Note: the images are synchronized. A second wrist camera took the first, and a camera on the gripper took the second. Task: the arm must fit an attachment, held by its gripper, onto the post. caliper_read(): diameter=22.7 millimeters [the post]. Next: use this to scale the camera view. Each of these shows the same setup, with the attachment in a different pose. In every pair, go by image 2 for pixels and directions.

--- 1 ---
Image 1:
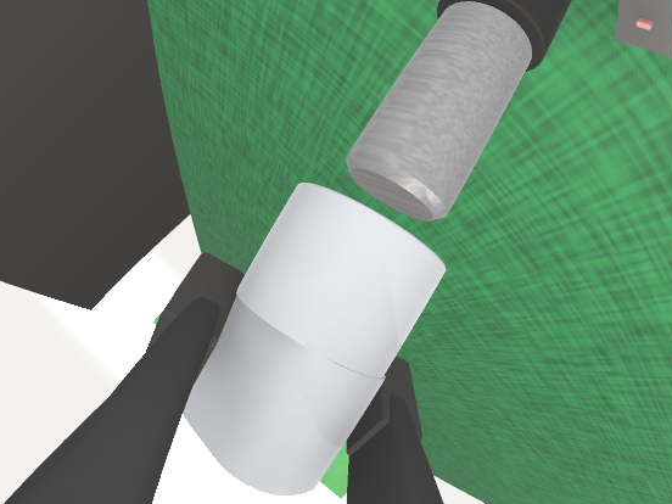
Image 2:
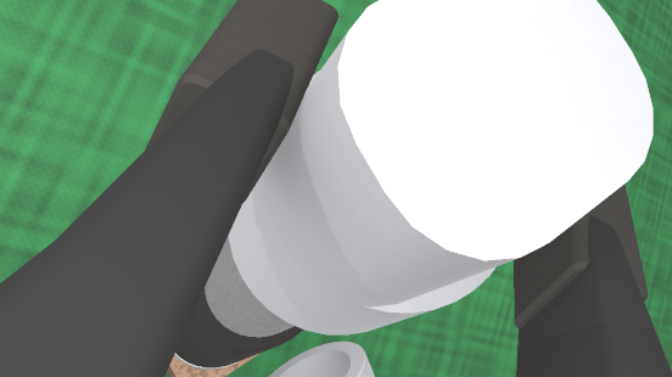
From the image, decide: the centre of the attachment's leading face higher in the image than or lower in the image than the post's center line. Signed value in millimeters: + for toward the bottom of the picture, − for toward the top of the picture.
0.0
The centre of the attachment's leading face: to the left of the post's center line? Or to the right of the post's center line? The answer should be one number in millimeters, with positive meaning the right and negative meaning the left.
0.0
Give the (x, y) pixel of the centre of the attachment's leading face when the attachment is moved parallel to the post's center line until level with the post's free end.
(329, 230)
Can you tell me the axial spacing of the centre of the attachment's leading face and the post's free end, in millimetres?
7.5 mm

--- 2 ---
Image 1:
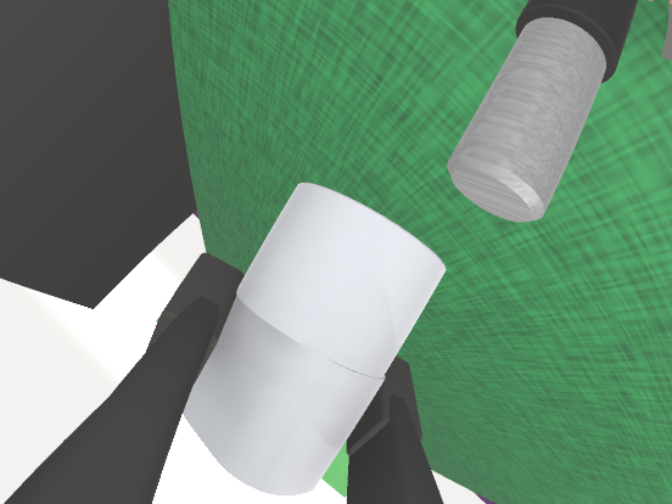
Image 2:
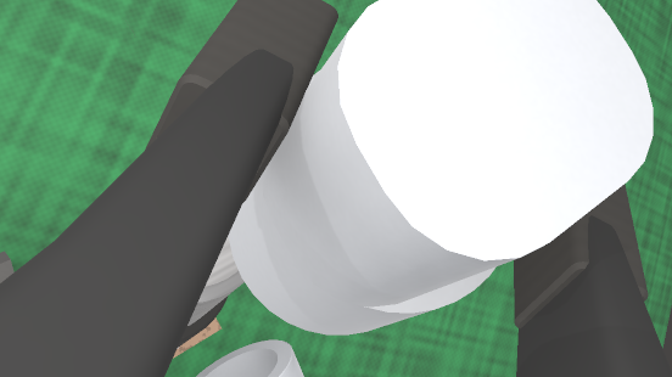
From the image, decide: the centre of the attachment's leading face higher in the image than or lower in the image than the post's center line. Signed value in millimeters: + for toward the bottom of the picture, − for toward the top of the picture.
0.7
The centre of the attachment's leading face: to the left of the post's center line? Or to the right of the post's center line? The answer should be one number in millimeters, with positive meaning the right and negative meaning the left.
17.7
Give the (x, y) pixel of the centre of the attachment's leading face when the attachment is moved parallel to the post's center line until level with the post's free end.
(309, 245)
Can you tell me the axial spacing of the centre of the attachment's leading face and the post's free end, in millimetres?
18.8 mm
